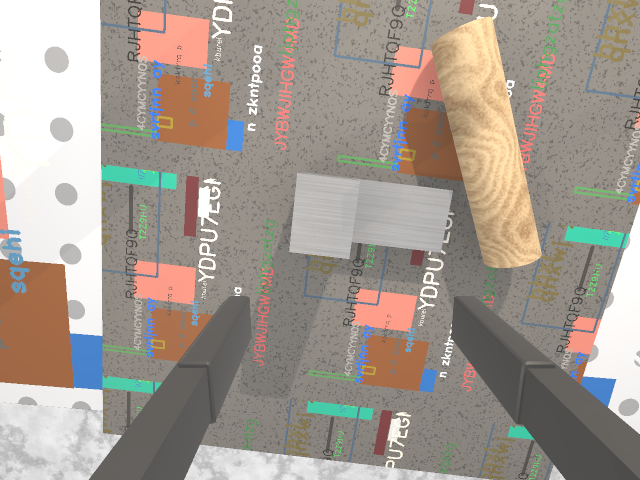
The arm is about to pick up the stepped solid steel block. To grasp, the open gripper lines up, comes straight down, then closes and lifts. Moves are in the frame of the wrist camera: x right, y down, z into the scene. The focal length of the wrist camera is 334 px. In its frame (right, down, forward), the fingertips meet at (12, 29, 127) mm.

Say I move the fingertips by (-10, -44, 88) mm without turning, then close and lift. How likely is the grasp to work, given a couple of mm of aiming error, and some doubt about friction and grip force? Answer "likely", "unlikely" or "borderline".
likely

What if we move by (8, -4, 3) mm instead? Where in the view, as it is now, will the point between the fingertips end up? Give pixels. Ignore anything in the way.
(370, 305)

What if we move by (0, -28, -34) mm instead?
(362, 244)

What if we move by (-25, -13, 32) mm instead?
(291, 275)

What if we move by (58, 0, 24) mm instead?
(475, 305)

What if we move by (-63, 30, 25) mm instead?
(207, 371)

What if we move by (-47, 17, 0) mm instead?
(226, 362)

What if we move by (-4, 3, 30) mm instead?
(337, 309)

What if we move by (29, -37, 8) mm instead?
(420, 220)
